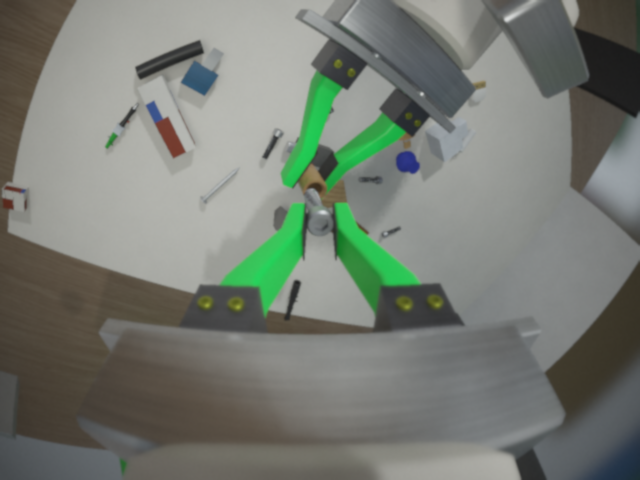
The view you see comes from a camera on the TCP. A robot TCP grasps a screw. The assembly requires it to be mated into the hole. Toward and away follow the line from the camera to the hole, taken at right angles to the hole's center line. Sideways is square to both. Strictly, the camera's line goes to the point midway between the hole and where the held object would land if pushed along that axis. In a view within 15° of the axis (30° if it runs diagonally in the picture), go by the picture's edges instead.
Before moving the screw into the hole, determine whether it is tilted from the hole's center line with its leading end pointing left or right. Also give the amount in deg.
right, 3°

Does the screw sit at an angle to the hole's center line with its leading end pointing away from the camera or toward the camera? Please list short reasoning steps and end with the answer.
If it were straight, the screw would be seen about 34° from end-on
It's seen about 21° from end-on
Its rear end leans 34 - 21 = 13° toward the camera, so its leading end points away from the camera
Answer: away

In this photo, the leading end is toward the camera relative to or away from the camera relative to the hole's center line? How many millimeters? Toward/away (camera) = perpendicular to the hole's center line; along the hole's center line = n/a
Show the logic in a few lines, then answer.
Leading end at (310, 195), hole at (315, 190)
Gap along the axis ≈ 0.9 mm
Pushed straight in, it lands at (310, 194)
Its miss has a component of 1.0 px away from the camera
Scale that way ≈ 1.51 px/mm
Offset = 1.0 / 1.51 = 0.7 mm
Answer: away, 0.7 mm

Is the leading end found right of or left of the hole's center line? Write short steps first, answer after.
Leading end at (310, 195), hole at (315, 190)
Gap along the axis ≈ 0.9 mm
Pushed straight in, it lands at (310, 194)
Its miss has a component of 6.0 px left
Scale that way ≈ 1.81 px/mm
Offset = 6.0 / 1.81 = 3.3 mm
Answer: left

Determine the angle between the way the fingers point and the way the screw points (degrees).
8°

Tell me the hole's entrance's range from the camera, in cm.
15.9 cm

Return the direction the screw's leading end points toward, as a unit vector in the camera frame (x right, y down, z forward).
[-0.15, -0.48, 0.86]

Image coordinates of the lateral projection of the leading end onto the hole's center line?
(315, 191)
